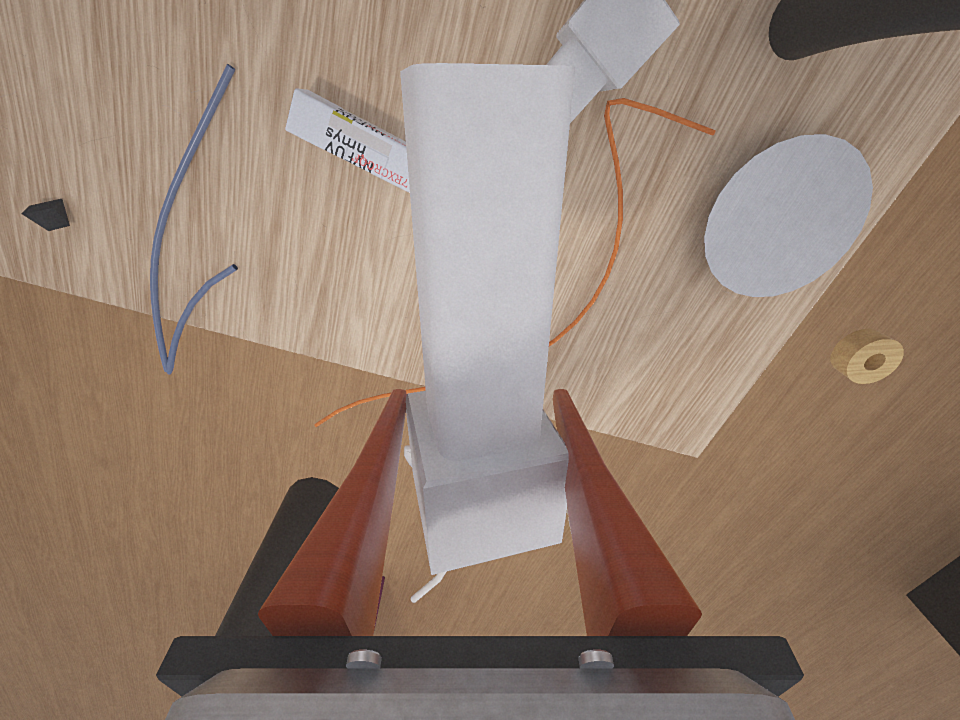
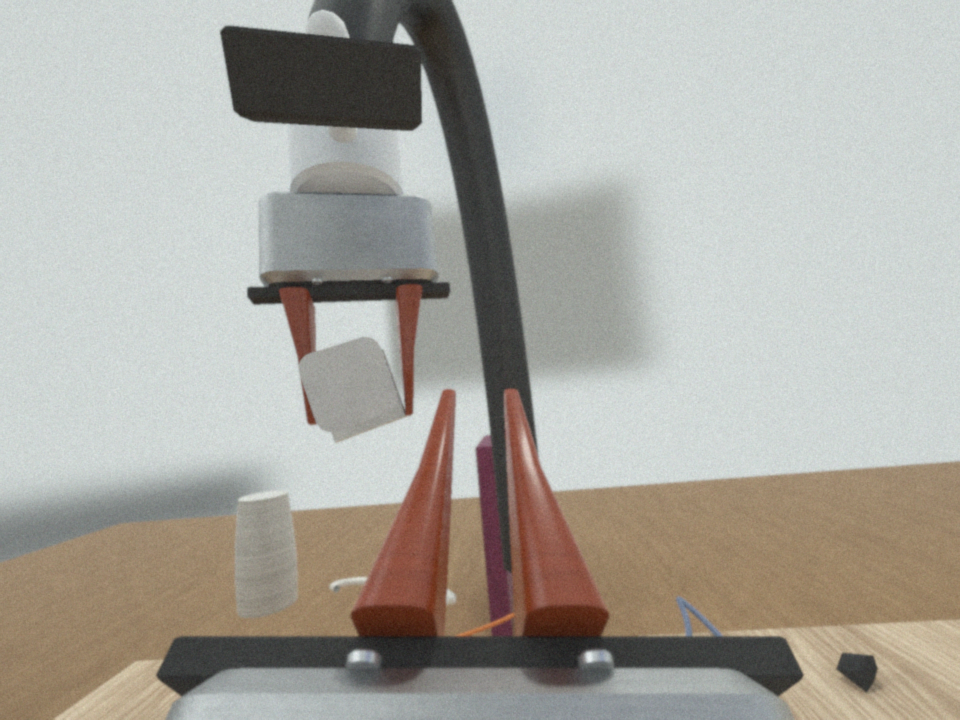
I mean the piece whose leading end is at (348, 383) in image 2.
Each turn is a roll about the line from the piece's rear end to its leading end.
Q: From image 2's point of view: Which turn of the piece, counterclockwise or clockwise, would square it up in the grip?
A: clockwise

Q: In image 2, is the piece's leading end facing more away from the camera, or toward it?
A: toward

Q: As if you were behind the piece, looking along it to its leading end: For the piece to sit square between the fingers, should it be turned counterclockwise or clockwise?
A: counterclockwise

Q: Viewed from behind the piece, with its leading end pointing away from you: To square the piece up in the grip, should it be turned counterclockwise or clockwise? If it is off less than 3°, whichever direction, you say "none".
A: counterclockwise
